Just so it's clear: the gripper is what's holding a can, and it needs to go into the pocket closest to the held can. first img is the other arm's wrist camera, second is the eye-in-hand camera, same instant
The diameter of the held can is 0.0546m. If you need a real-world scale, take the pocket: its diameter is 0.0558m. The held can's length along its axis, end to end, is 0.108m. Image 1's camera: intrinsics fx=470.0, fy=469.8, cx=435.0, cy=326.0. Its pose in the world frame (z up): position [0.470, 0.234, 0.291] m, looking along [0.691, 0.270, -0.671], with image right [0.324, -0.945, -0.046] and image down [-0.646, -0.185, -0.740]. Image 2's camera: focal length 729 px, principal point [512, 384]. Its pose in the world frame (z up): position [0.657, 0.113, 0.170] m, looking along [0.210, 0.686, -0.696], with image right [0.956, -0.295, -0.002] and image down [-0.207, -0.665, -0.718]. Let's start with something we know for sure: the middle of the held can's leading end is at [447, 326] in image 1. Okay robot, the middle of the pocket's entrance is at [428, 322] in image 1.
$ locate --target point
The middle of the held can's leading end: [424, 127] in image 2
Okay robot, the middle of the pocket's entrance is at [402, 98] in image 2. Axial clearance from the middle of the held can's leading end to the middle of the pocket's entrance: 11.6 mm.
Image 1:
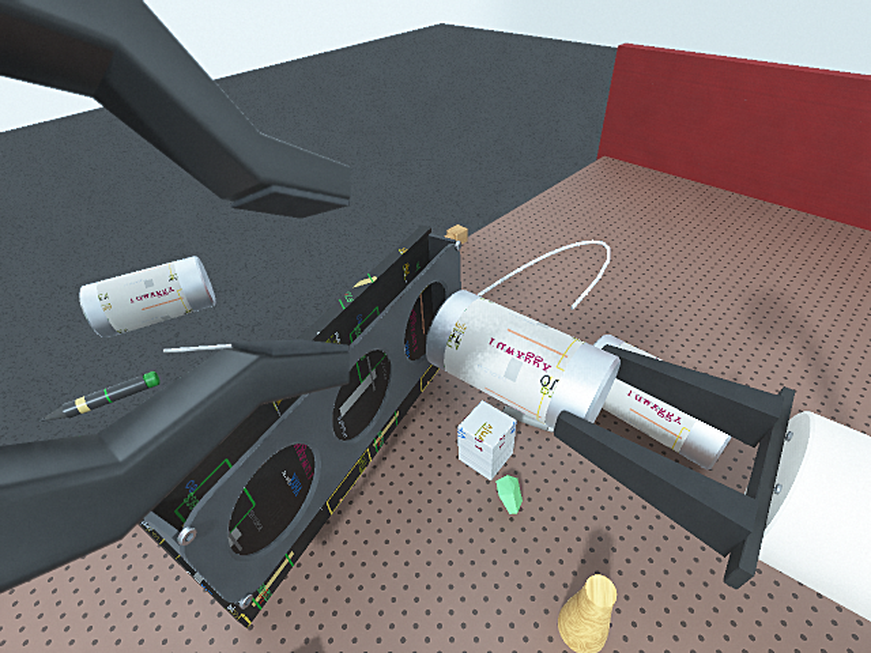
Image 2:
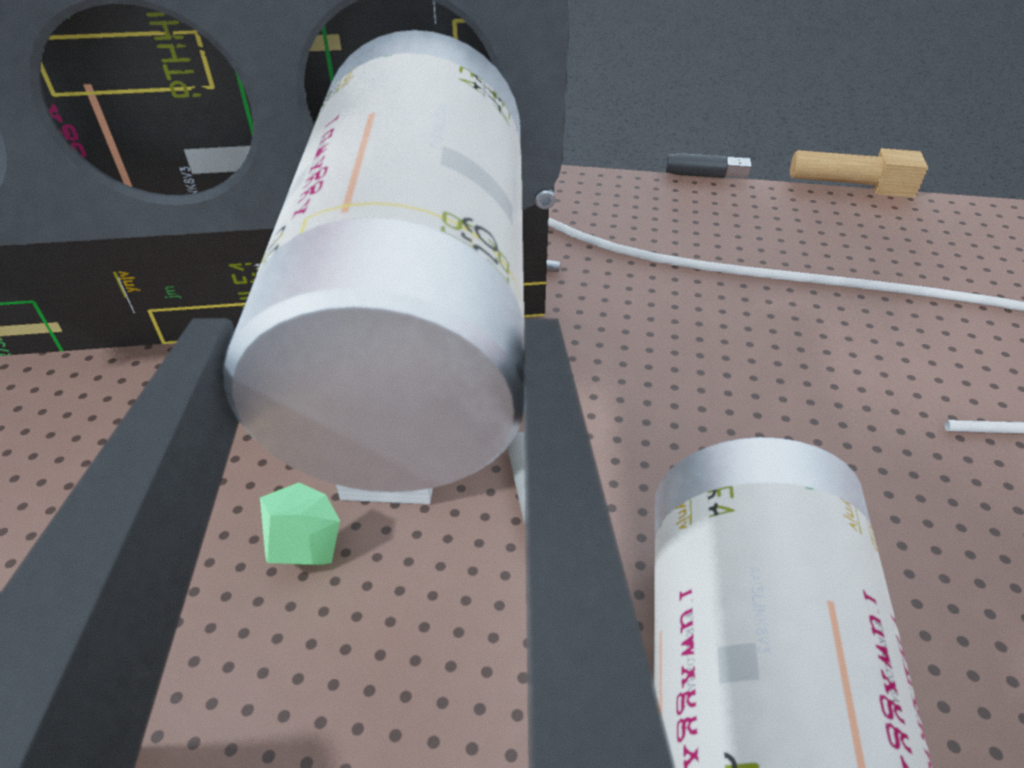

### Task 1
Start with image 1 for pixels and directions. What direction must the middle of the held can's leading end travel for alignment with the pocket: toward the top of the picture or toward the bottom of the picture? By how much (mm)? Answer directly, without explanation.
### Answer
Down, 1.6 mm
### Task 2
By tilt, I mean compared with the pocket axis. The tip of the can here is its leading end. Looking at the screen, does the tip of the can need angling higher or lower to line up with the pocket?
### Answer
Lower
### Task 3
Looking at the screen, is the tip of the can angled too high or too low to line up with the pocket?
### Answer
Too high
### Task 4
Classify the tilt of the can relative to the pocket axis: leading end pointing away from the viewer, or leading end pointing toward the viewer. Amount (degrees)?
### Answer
Away, 2.8°
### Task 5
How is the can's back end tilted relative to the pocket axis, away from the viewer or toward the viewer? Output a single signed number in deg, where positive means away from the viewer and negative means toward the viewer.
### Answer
-2.8
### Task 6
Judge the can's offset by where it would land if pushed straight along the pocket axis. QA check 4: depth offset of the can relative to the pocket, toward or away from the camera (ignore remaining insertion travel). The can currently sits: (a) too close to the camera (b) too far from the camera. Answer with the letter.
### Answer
b
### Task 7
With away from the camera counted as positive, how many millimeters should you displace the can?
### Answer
-6.6 mm
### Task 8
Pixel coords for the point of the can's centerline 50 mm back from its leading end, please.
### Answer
[512, 358]
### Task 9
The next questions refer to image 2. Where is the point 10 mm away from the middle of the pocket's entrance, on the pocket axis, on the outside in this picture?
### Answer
[402, 113]
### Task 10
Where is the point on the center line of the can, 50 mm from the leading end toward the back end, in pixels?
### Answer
[406, 229]
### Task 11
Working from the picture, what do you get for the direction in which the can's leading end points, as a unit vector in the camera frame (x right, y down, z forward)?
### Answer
[0.00, -0.73, 0.69]
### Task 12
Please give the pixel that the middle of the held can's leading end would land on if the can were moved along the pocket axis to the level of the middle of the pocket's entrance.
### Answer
[423, 110]
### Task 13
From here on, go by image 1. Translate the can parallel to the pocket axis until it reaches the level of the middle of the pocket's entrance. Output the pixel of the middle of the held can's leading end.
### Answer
[432, 321]
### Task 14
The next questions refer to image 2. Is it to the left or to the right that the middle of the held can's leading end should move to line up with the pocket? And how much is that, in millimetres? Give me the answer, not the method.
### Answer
Left, 5.9 mm
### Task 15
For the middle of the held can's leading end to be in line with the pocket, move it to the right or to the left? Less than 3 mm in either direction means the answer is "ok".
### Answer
Left
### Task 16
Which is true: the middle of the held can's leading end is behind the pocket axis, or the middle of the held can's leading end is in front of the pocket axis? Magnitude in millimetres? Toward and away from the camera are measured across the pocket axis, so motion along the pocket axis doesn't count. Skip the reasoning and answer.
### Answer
Behind, 3.4 mm
